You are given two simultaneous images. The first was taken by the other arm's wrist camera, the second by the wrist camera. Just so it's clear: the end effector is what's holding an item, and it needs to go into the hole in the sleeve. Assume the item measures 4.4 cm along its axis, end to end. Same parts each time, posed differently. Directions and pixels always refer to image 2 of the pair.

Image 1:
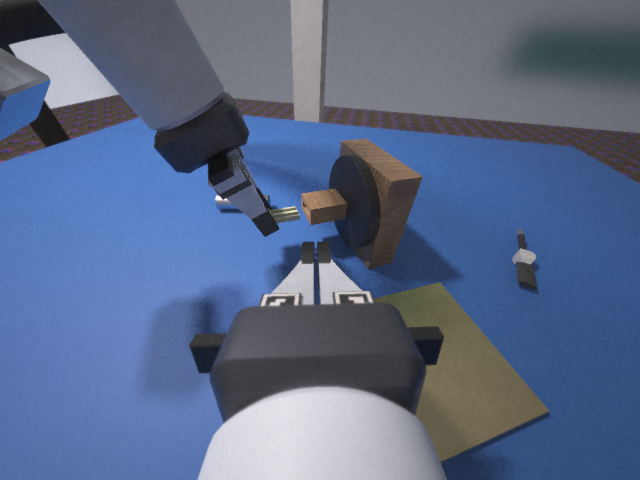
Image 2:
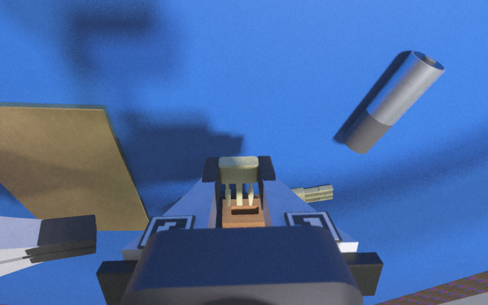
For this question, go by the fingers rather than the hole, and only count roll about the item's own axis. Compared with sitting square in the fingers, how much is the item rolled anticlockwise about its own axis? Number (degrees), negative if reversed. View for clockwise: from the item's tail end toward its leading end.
0
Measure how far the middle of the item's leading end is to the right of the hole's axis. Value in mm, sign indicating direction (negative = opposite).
-3.8
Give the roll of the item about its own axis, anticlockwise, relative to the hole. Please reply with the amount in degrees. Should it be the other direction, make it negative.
0
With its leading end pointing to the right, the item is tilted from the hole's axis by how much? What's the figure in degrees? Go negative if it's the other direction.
0
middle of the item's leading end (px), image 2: (239, 202)

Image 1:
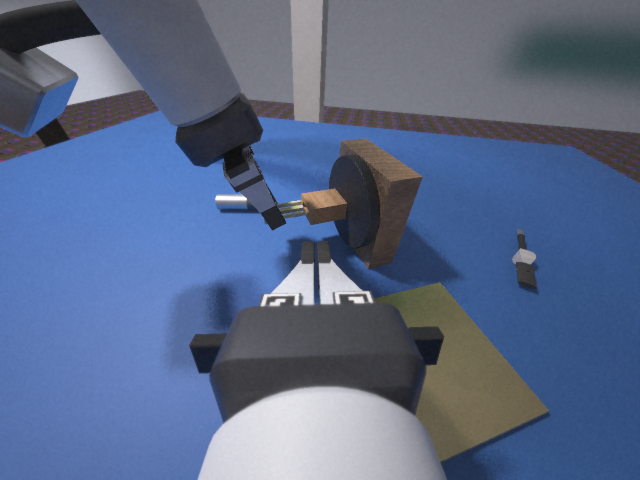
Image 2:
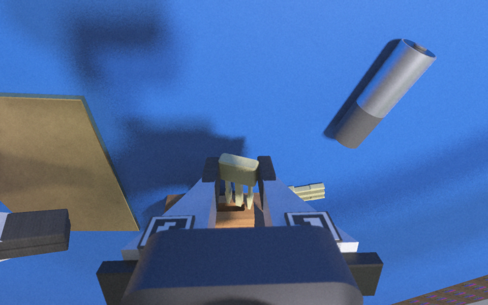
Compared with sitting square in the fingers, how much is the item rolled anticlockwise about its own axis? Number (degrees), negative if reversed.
-19
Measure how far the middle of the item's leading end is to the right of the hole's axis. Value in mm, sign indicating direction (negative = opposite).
6.6
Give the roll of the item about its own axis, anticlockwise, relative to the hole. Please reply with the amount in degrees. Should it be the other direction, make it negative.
-19
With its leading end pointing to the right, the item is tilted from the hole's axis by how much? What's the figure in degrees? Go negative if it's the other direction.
0
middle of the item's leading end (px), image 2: (239, 203)
